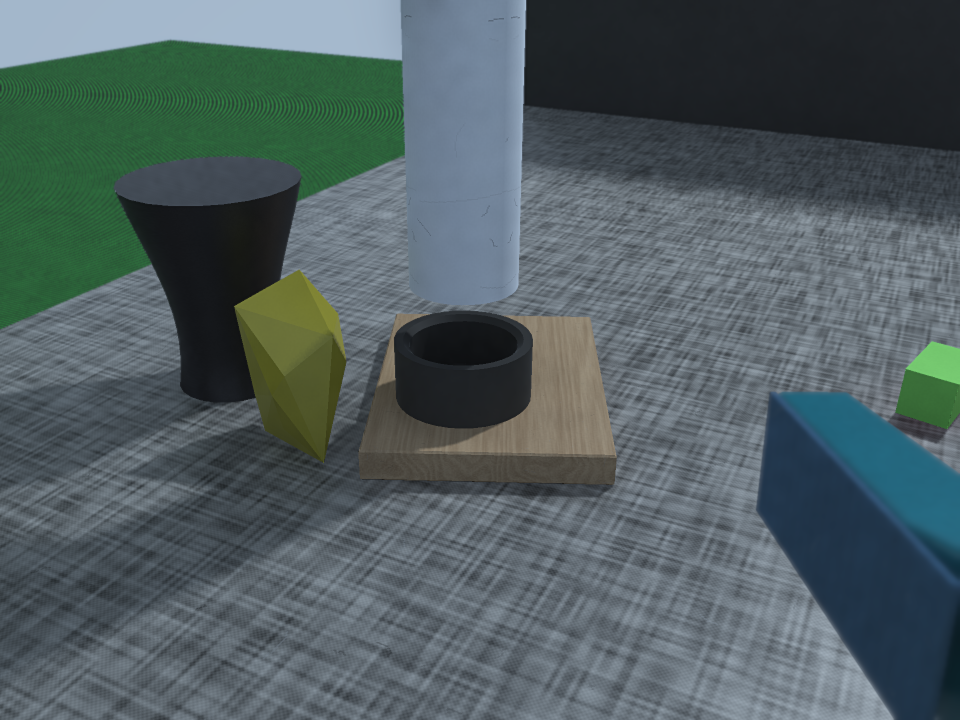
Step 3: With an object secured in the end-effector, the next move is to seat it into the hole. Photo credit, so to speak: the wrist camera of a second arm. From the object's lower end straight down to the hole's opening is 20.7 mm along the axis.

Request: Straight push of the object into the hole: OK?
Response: Yes. It's lined up and straight, so guide it straight in.
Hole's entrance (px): [463, 338]
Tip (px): [463, 283]
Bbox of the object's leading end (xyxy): [409, 264, 517, 305]
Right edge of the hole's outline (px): [517, 338]
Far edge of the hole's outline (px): [463, 316]
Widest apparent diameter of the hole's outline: 108 px
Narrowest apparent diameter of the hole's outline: 46 px
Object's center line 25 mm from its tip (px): [463, 212]
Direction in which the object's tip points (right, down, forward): [-0.01, 0.89, 0.45]
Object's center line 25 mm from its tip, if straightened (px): [463, 212]
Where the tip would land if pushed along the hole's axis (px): [463, 338]
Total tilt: 0 degrees
